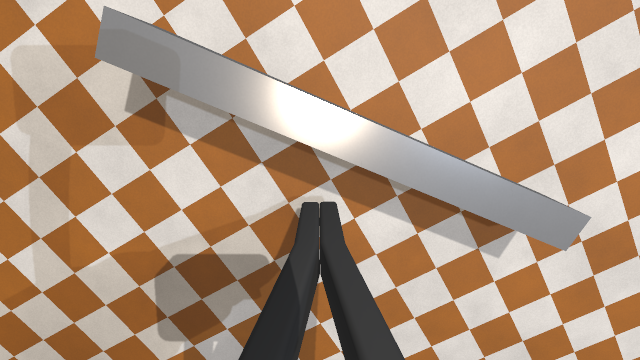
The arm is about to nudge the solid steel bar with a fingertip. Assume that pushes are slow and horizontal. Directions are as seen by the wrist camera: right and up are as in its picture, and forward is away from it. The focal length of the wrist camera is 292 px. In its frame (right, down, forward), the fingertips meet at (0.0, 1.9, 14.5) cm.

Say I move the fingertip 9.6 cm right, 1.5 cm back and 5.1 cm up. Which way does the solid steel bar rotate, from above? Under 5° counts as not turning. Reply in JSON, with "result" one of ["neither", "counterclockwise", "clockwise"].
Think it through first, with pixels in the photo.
The push goes from (319, 219) to (534, 108).
In the photo, it goes mostly right.
The center of mass is at (359, 138).
The push's line passes below the center of mass.
Pushing right, below the center of mass, turns it counterclockwise.
Answer: {"result": "counterclockwise"}
